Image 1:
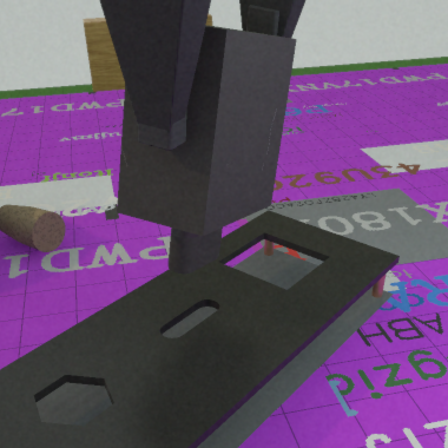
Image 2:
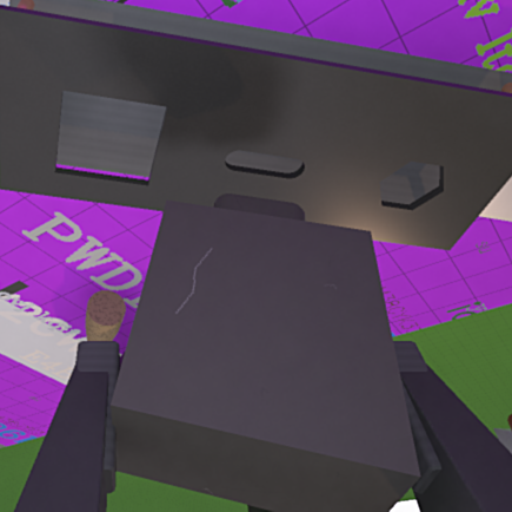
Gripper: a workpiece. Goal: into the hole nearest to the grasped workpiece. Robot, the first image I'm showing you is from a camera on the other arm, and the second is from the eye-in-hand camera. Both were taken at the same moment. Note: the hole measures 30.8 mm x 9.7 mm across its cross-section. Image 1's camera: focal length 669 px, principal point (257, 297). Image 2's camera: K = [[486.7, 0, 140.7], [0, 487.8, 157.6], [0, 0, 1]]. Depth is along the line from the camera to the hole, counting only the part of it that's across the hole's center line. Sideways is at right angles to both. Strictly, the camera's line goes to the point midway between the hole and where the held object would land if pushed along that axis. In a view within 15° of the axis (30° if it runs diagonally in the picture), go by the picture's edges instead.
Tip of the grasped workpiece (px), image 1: (194, 262)
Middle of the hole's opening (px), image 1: (190, 317)
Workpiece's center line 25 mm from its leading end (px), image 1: (201, 198)
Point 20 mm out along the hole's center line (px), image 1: (190, 273)
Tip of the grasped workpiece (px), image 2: (259, 207)
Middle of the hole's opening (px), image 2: (265, 164)
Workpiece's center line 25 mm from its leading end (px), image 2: (256, 263)
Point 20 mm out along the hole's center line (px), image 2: (276, 201)
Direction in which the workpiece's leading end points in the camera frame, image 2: [0.22, -0.59, 0.77]
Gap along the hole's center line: 21.3 mm
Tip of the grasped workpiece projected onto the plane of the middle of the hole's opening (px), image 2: (248, 168)
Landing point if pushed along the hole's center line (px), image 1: (194, 309)
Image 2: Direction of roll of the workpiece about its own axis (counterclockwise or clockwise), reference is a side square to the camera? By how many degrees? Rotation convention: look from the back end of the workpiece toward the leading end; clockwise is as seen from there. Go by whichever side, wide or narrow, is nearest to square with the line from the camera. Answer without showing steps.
Clockwise, 6°
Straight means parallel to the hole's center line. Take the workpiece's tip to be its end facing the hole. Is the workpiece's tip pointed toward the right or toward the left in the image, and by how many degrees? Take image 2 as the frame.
Toward the right, 11°
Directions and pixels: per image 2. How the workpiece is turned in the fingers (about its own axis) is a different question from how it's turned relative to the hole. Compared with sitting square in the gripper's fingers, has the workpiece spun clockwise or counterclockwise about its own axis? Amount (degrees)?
0°
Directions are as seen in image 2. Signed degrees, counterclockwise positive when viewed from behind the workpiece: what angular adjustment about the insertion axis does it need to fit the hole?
-10
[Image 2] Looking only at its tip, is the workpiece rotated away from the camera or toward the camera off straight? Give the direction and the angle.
Away from the camera, 4°
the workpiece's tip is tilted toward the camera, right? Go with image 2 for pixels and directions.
no
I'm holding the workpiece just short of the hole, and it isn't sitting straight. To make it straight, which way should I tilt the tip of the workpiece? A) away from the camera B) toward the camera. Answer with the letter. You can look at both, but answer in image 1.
A
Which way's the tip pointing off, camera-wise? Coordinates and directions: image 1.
Toward the camera.
